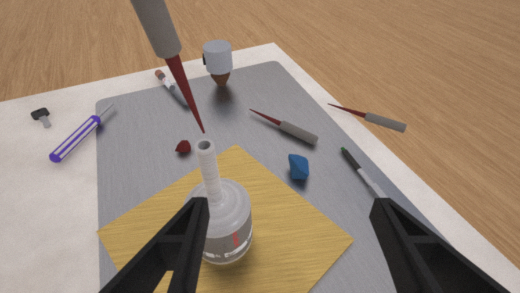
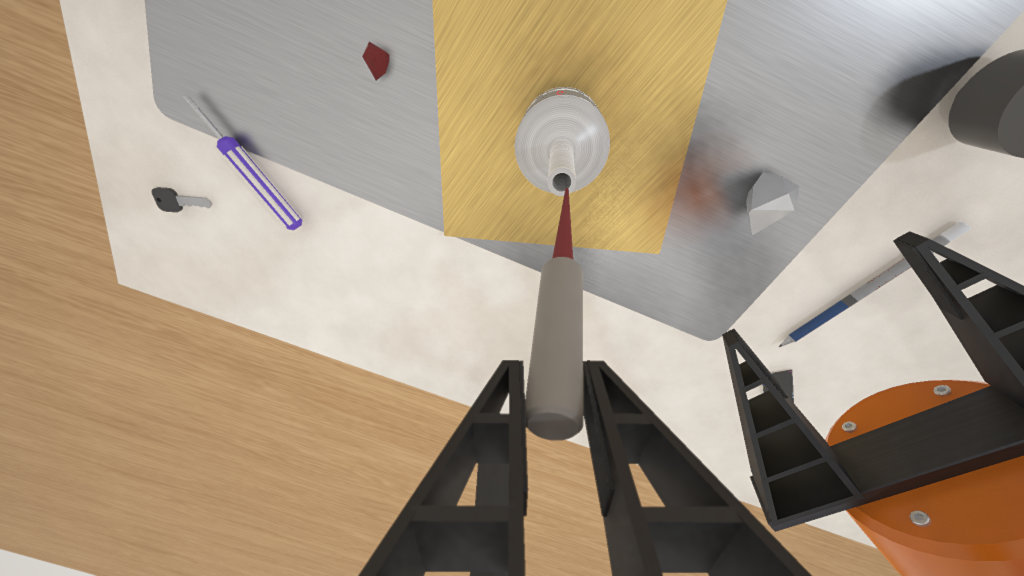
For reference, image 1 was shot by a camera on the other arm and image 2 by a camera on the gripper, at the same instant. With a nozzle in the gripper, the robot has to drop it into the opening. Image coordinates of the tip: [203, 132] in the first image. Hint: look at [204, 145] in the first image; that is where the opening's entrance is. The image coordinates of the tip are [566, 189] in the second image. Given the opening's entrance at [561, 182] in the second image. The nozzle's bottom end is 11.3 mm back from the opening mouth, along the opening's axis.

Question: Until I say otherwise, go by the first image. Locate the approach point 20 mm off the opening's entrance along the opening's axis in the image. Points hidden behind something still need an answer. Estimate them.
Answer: [198, 120]

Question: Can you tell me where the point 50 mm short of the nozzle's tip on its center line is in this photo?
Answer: [172, 59]

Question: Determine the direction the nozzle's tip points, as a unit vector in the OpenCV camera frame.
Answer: [0.14, 0.63, 0.76]

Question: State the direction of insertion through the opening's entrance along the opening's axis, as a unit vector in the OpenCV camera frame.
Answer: [0.01, 0.70, 0.71]

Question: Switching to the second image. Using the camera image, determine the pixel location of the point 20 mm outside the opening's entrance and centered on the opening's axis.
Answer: [561, 197]

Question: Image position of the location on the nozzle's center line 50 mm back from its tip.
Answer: [562, 264]

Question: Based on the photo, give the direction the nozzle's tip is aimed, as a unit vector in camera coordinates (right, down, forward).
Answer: [0.14, -0.64, 0.76]

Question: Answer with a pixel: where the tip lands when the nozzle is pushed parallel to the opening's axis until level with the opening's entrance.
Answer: [566, 181]

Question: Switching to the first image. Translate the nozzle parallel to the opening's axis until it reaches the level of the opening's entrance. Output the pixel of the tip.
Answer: [206, 146]

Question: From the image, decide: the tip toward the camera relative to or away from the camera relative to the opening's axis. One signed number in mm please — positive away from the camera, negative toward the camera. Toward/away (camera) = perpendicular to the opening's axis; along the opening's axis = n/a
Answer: -1.5

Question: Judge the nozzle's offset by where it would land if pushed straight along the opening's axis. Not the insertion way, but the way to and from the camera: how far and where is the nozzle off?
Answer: 1.5 mm too close to the camera

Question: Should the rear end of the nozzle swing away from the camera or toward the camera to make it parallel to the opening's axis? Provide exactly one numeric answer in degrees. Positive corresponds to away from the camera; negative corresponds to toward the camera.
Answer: +3

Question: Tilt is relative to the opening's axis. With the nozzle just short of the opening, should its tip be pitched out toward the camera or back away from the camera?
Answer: Out toward the camera

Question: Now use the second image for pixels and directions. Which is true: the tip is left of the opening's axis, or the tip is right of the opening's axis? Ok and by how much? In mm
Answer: right, 2.0 mm

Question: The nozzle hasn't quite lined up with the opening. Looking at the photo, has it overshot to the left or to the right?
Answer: It has overshot to the right.
